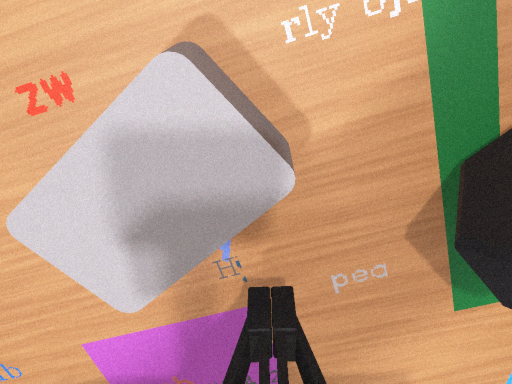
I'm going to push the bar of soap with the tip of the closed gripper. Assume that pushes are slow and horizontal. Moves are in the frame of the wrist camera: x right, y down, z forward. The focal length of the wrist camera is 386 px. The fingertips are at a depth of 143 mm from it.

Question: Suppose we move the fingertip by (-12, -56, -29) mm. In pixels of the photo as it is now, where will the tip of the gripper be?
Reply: (232, 136)

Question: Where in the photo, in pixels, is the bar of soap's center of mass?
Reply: (155, 187)

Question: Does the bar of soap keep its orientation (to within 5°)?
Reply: No.

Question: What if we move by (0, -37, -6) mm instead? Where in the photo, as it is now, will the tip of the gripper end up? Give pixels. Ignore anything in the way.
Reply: (271, 199)
